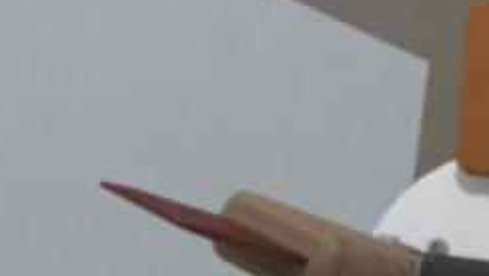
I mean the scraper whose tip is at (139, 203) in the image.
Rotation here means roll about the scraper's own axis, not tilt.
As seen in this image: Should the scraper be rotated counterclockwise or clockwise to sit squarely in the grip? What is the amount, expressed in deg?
counterclockwise, 17 degrees
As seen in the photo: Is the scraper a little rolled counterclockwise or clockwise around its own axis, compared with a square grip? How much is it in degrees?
clockwise, 17 degrees
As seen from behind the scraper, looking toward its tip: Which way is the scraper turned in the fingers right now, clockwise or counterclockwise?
counterclockwise
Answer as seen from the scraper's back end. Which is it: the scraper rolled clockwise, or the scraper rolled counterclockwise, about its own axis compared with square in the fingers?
counterclockwise
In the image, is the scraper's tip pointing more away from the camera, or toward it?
toward
